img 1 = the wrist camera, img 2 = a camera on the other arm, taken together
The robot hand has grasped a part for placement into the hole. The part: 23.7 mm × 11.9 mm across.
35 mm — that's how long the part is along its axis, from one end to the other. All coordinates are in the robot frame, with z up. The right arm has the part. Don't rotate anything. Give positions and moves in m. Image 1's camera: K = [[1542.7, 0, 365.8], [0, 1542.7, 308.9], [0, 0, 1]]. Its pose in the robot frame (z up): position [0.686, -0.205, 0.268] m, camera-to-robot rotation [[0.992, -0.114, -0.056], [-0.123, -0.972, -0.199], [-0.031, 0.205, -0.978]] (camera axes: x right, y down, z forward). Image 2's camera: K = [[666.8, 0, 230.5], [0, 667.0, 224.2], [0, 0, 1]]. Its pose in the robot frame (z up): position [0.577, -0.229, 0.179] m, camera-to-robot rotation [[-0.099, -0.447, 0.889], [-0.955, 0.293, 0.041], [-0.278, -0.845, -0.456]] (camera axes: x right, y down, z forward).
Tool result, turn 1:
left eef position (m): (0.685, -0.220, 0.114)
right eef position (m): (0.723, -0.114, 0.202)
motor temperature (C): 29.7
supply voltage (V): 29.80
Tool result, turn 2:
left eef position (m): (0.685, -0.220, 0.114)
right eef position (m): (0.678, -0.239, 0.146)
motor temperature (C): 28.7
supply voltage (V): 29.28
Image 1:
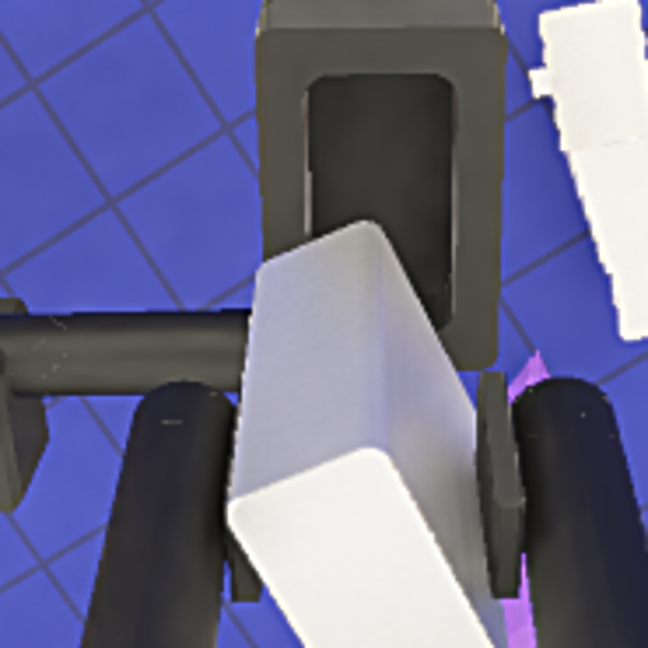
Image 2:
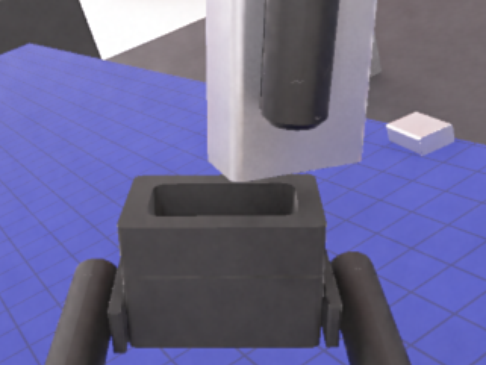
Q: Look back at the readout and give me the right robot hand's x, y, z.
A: (0.678, -0.239, 0.146)

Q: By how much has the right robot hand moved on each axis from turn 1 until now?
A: (-0.045, -0.125, -0.056)
